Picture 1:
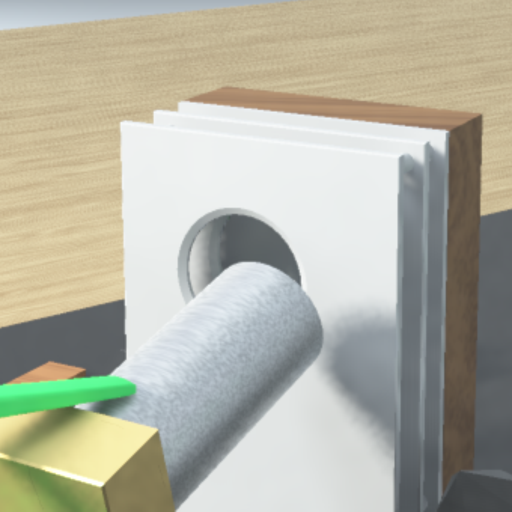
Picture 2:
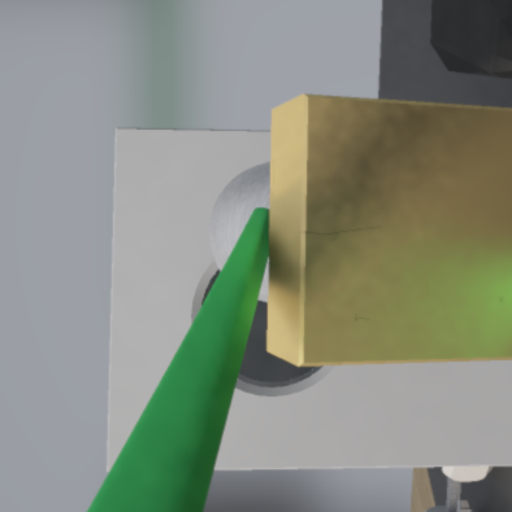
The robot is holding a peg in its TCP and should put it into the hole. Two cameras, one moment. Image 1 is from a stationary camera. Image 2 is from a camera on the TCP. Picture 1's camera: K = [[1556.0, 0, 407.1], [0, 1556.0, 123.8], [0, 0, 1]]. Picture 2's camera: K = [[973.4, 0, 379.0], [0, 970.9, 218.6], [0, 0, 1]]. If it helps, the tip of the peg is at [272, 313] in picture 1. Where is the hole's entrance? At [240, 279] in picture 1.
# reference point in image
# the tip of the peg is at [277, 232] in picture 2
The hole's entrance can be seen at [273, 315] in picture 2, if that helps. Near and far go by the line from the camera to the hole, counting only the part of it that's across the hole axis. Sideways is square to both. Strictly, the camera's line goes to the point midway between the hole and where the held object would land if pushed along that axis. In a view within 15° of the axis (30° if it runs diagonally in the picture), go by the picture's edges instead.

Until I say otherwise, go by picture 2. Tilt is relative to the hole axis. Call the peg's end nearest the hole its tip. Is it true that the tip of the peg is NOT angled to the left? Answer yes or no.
no
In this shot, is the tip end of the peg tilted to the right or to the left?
It's tilted to the left.
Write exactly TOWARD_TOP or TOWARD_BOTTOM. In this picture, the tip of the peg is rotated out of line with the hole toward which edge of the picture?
TOWARD_TOP
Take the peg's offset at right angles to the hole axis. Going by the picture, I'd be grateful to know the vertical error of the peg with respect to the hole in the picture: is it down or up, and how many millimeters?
Up, 18.2 mm
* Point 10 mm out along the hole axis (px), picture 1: [220, 290]
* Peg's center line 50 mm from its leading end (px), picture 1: [149, 434]
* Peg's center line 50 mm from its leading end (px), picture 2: [349, 232]
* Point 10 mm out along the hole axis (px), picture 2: [272, 315]
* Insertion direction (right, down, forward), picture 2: [-0.09, 0.09, 0.99]
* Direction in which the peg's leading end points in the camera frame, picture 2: [-0.34, 0.01, 0.94]
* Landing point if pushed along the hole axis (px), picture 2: [277, 237]
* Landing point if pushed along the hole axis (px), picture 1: [304, 293]
